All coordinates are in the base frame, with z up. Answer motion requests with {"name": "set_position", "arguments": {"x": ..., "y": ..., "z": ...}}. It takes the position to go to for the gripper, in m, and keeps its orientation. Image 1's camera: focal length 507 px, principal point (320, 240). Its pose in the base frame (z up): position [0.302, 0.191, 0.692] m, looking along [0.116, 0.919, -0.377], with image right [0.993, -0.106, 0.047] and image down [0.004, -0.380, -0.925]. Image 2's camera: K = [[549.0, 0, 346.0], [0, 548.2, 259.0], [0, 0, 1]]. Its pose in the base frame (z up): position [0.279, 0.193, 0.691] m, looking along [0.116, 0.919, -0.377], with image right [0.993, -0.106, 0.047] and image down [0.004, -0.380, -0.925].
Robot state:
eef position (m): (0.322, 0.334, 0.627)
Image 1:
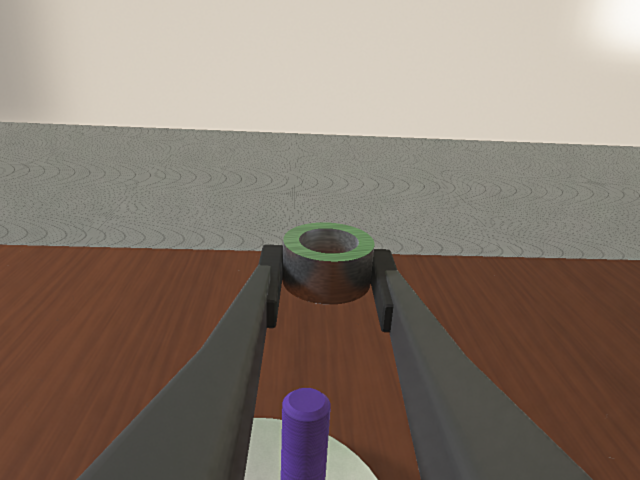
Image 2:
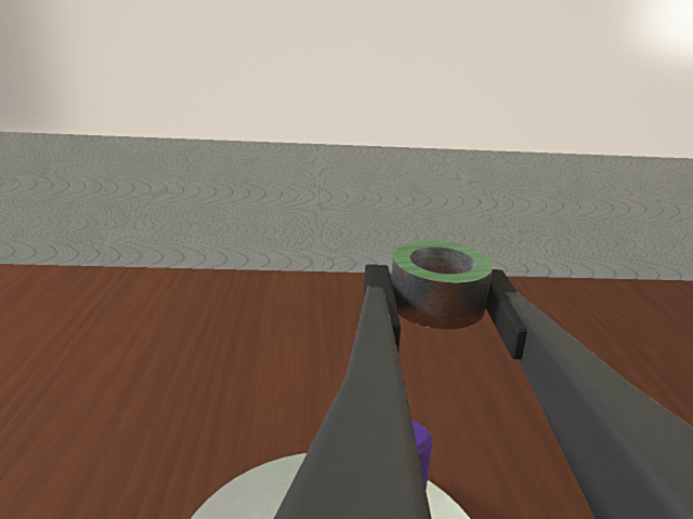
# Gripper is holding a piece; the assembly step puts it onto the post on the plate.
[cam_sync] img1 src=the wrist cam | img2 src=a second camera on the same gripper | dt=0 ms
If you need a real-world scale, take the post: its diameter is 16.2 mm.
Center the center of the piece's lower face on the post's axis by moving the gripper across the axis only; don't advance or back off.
{"name": "set_position", "arguments": {"x": 0.318, "y": 0.334, "z": 0.627}}
